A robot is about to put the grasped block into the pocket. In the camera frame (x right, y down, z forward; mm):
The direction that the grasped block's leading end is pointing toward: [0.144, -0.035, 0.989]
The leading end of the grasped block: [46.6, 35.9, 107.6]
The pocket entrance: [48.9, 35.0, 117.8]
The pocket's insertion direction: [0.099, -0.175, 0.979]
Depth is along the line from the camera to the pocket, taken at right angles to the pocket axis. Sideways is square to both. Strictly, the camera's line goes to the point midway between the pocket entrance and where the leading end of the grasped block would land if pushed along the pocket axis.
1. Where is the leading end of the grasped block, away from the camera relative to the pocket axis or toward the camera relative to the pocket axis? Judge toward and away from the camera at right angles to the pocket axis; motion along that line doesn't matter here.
toward
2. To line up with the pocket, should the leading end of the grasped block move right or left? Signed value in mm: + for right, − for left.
0.6
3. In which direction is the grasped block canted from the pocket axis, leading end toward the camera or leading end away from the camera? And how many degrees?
away, 8°
